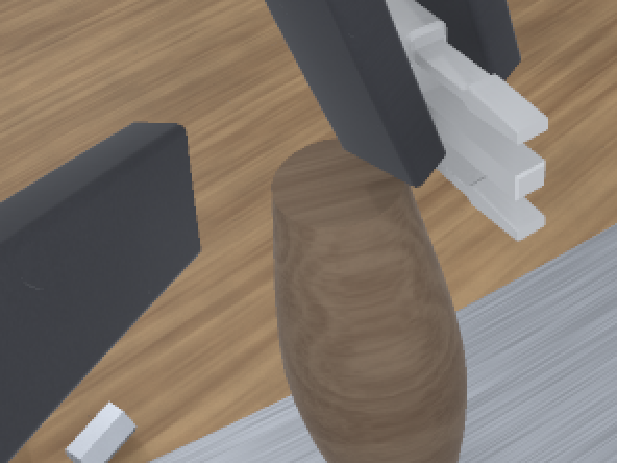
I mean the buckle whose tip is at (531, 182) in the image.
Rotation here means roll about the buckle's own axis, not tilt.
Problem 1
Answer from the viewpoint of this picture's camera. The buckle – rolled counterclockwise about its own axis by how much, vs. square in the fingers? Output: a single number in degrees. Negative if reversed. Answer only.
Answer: -18.1

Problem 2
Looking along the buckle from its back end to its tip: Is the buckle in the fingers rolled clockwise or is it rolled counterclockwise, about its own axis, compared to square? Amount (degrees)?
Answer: Counterclockwise, 18.1°
